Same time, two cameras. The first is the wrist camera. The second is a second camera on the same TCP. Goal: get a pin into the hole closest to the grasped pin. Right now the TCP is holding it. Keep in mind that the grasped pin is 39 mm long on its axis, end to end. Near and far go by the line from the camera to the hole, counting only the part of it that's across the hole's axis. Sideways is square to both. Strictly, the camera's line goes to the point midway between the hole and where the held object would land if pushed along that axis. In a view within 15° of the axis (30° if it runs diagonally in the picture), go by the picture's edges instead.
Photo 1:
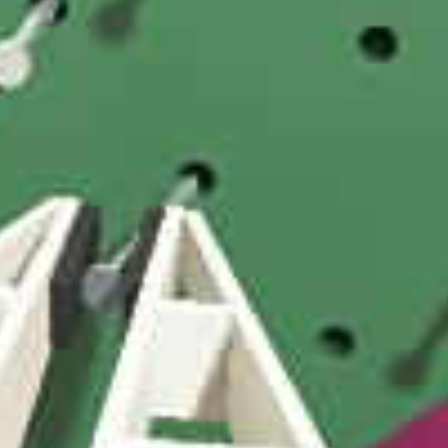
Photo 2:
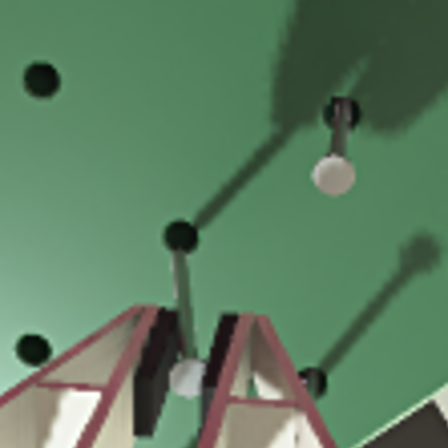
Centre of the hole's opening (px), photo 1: (195, 181)
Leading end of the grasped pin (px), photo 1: (196, 176)
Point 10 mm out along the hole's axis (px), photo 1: (188, 209)
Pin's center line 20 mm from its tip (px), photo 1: (151, 229)
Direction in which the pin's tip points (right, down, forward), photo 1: [0.25, -0.30, 0.92]
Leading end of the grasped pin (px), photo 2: (178, 248)
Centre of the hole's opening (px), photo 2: (181, 237)
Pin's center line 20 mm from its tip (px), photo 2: (184, 309)
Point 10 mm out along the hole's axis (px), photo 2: (170, 264)
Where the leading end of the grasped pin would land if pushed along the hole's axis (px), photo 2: (180, 244)
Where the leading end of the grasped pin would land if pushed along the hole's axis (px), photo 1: (197, 173)
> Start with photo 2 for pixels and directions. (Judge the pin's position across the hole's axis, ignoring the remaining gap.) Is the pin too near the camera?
No
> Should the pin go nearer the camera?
Yes
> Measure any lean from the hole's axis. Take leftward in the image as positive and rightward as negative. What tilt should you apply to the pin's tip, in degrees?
-10°
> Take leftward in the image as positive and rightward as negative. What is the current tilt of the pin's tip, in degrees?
10°
